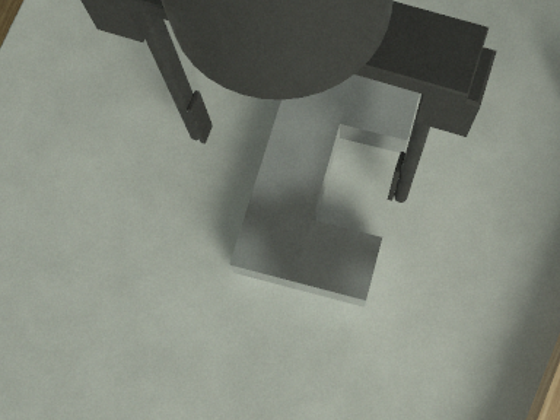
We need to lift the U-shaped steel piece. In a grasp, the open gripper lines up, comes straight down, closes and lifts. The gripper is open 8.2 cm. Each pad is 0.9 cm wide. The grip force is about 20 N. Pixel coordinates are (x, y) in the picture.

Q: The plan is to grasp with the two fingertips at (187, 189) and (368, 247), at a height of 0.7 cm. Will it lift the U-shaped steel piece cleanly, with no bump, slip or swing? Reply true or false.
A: false
